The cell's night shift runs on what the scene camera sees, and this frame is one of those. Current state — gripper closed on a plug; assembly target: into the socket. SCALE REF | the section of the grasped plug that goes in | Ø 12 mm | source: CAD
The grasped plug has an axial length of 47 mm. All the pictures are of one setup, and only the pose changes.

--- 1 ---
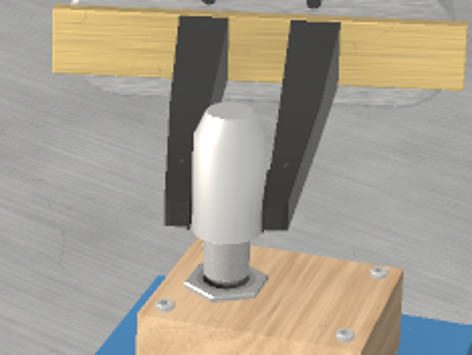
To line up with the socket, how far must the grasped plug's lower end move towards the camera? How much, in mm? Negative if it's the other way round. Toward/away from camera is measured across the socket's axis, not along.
0.0
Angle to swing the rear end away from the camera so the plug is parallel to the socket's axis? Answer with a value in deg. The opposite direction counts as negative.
0.0
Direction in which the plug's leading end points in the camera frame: [-0.04, 0.96, 0.27]

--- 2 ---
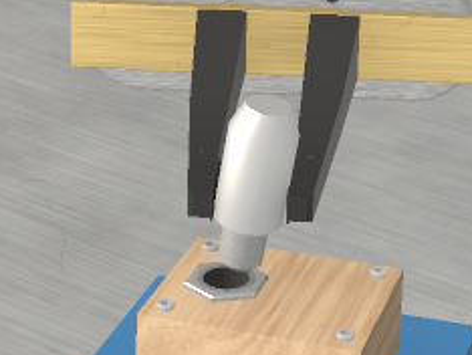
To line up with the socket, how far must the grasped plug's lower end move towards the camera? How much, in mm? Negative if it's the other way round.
+3.6
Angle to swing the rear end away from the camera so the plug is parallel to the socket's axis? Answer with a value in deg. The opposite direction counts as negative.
+4.4
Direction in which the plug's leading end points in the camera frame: [-0.18, 0.93, 0.33]
